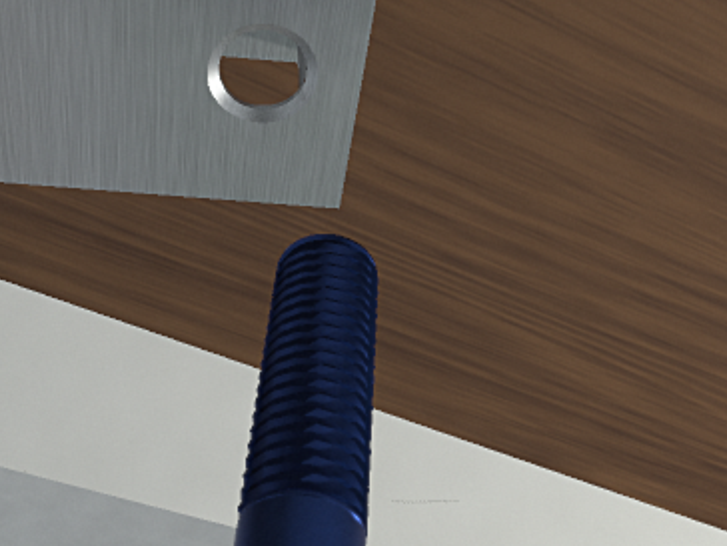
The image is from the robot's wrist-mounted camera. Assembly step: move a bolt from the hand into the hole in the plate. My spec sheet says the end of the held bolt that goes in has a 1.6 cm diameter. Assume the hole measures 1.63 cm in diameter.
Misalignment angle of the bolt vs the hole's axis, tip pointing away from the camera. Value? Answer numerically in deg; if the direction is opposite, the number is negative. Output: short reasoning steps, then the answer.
If it were straight, the bolt would be seen about 40° from end-on
It's seen about 40° from end-on
Its tail end leans 40 - 40 = 0°
Answer: 0
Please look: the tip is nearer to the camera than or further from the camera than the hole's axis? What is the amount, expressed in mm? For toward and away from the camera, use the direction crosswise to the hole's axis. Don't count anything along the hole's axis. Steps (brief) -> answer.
Tip at (327, 271), hole at (262, 74)
Gap along the axis ≈ 47.5 mm
Pushed straight in, it lands at (316, 108)
Its miss has a component of 35.3 px further from the camera
Scale that way ≈ 4.78 px/mm
Offset = 35.3 / 4.78 = 7.4 mm
Answer: further, 7.4 mm
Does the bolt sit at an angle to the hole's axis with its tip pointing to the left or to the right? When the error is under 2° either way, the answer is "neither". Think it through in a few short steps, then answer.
Tip at (327, 271)
50 mm back along its center line: (300, 539)
If it were straight, that would be at (345, 543)
The difference has a component of 44.4 px to the left
At about 8.43 px/mm, that's 44.4 / 8.43 = 5.3 mm
Its tail end leans asin(5.3 / 50) = 6° that way, so its tip points to the right
Answer: right
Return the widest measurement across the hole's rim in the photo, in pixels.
89 px
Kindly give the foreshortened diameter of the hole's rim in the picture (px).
79 px
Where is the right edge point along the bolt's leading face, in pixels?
(374, 273)
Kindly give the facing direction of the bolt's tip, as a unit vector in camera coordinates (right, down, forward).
[0.11, -0.66, 0.74]
